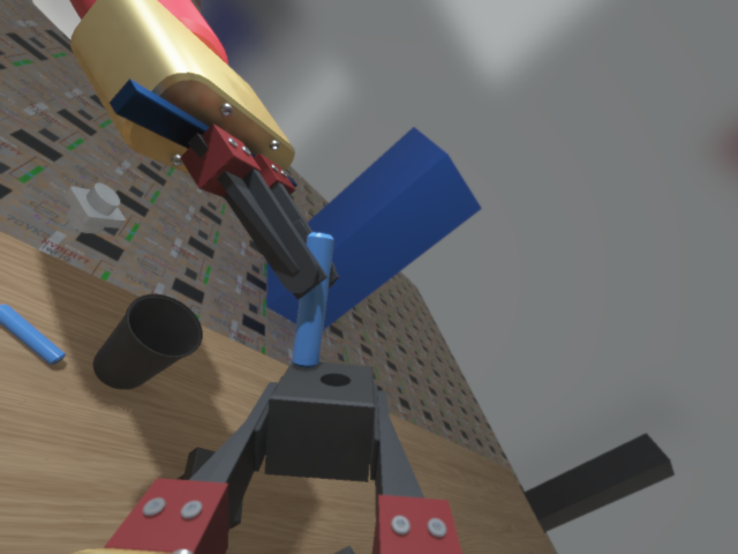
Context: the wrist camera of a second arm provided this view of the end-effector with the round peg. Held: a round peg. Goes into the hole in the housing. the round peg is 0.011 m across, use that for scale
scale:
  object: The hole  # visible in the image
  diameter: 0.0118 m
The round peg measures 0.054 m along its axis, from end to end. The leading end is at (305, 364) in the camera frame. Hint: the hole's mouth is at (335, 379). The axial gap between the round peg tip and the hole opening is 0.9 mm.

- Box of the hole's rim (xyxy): [320, 373, 350, 386]
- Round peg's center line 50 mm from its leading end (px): (319, 244)
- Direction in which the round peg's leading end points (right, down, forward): [-0.12, 0.99, 0.01]
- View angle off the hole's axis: 66.2°
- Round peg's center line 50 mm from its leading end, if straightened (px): (313, 243)
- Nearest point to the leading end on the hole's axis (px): (335, 377)
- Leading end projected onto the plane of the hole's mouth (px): (305, 366)
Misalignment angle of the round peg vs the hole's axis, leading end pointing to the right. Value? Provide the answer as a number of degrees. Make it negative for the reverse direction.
-2.6
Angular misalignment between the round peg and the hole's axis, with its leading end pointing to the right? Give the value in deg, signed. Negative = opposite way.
-2.6
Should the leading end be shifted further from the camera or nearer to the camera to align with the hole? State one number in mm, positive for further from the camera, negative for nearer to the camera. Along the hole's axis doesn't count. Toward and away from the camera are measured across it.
-11.3
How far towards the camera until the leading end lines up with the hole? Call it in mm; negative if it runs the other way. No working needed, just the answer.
11.3
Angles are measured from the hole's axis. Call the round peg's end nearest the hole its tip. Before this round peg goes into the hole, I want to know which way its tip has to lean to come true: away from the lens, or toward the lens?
Away from the lens
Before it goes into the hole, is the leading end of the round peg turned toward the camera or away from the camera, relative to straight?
toward
